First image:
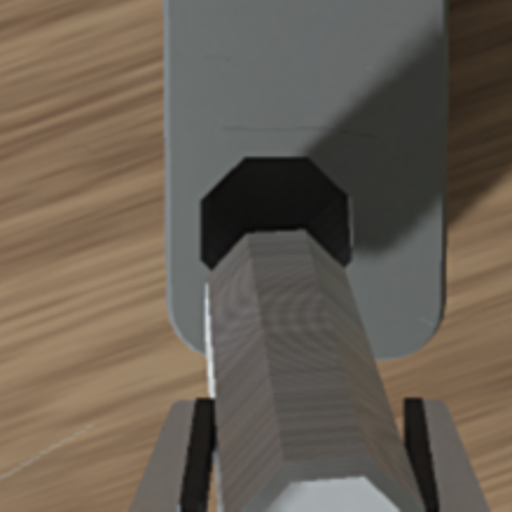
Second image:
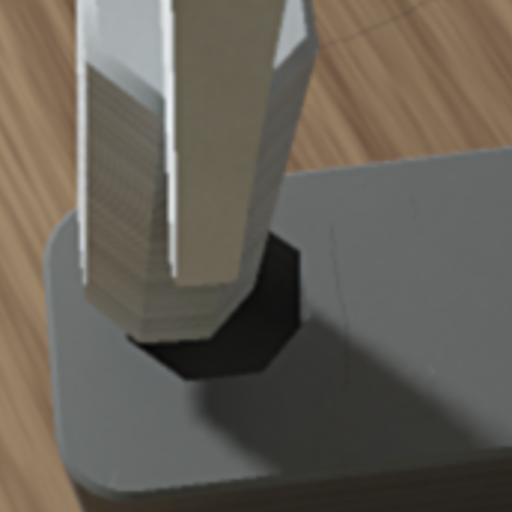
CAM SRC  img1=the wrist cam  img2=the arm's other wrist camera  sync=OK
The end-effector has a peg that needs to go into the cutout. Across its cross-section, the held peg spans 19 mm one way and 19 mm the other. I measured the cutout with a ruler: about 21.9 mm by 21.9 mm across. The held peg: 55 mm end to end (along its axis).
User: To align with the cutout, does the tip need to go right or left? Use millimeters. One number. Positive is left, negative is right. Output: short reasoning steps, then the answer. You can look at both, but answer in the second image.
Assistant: Tip at [165, 265], cutout at [214, 294]
Gap along the axis ≈ 8.5 mm
Pushed straight in, it lands at [171, 300]
Its miss has a component of 42.8 px left
Scale that way ≈ 8.37 px/mm
Offset = 42.8 / 8.37 = 5.1 mm
Answer: -5.1
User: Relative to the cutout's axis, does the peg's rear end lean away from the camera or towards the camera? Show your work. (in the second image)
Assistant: Tip at [165, 265]
10 mm back along its center line: [170, 230]
If it were straight, that would be at [158, 221]
The difference has a component of 9.7 px towards the camera
At about 8.02 px/mm, that's 9.7 / 8.02 = 1.2 mm
Its rear end leans asin(1.2 / 10) = 7° that way, so its tip points away from the camera
Answer: Towards
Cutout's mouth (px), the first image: [276, 230]
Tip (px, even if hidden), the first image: [275, 299]
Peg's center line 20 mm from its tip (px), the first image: [290, 375]
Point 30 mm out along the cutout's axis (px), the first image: [269, 364]
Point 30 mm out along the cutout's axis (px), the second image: [197, 157]
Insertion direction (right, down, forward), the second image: [0.05, 0.38, 0.92]
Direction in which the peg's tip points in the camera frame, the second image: [-0.08, 0.28, 0.96]
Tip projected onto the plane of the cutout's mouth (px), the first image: [276, 264]
